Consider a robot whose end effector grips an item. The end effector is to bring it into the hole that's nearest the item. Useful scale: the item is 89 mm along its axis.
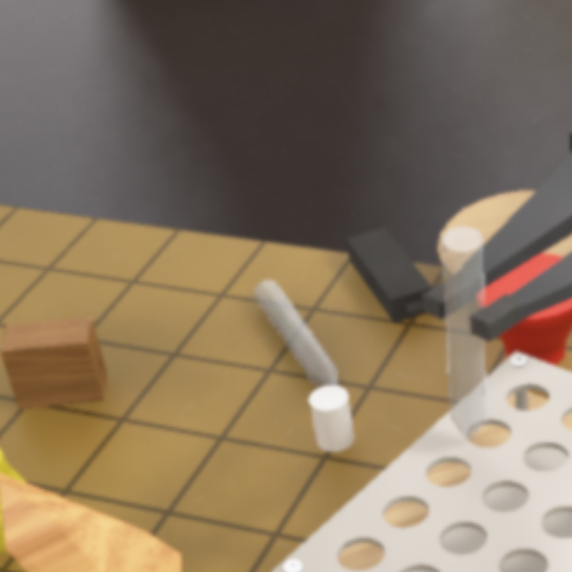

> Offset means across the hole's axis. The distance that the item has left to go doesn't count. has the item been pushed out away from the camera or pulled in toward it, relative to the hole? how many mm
pulled in toward the camera, 4.6 mm
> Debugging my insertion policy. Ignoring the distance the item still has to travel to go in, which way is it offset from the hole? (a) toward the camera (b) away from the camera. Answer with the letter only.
a
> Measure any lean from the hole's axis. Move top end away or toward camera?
away
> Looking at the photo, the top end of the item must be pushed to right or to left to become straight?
left
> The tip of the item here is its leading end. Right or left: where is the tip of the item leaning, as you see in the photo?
left
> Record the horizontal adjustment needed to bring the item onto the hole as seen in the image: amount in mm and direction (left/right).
7.3 mm right
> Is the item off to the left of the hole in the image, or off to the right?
It's off to the left.
